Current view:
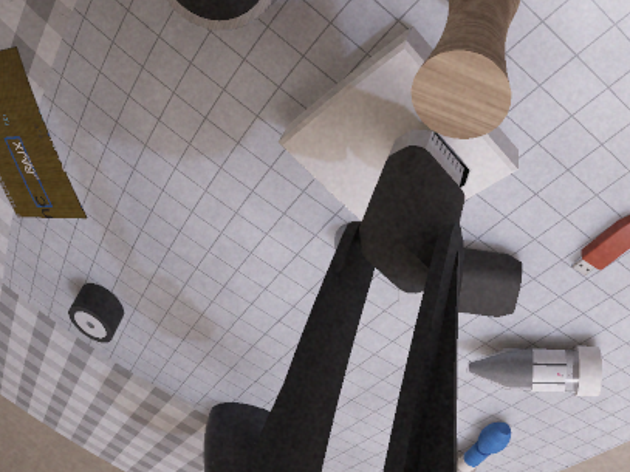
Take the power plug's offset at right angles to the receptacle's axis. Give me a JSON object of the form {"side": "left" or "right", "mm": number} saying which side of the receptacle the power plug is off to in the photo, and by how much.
{"side": "left", "mm": 2}

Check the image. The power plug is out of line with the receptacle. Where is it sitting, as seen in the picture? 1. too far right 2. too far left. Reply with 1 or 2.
2

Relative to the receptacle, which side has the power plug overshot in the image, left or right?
Left

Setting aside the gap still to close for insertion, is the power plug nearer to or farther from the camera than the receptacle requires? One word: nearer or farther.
nearer

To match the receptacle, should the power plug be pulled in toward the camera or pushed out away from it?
Pushed out

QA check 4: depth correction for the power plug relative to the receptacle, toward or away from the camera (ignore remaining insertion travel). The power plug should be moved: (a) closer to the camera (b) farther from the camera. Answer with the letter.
b

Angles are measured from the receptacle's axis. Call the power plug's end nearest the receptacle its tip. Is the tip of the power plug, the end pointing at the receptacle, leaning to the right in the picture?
Yes

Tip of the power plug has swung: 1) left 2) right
2

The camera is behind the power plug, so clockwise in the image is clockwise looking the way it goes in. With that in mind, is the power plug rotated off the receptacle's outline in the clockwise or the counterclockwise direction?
It's rotated off in the clockwise direction.

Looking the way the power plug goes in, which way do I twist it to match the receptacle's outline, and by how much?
Counterclockwise, 2.9°

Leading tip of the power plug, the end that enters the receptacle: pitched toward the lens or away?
Toward the lens

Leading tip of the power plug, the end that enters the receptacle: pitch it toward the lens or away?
Away

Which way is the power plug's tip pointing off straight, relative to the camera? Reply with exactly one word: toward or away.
toward
